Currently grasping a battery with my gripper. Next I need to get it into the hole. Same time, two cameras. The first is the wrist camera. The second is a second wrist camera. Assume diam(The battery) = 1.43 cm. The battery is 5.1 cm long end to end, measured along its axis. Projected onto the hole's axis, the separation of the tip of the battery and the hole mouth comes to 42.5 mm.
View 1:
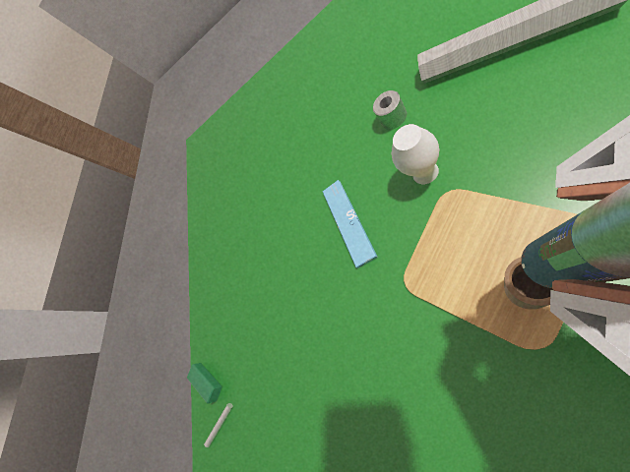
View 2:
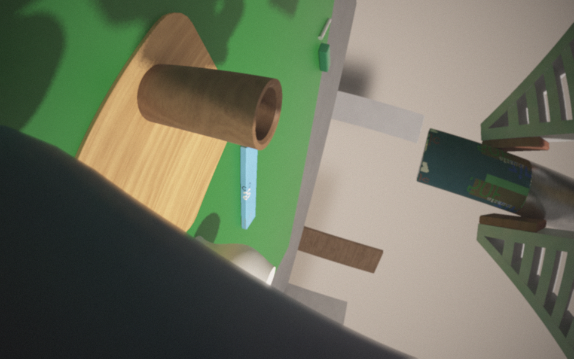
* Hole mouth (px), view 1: (535,279)
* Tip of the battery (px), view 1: (551,262)
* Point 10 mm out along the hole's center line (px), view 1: (537,276)
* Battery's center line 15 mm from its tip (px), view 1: (581,252)
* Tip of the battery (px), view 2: (422,154)
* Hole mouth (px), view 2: (268,114)
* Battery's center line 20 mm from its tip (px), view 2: (492,176)
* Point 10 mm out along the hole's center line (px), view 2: (303,122)
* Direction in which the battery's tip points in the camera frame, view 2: [-0.86, -0.28, 0.43]
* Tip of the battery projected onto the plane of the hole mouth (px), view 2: (268,112)
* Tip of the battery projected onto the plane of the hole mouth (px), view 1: (536,281)
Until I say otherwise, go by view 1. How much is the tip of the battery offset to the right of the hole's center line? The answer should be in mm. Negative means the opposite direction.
0.4
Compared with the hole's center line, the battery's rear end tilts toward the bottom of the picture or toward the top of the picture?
Down
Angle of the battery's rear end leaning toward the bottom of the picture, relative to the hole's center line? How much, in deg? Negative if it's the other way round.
2
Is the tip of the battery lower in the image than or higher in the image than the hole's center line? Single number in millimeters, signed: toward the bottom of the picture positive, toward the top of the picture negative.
0.6
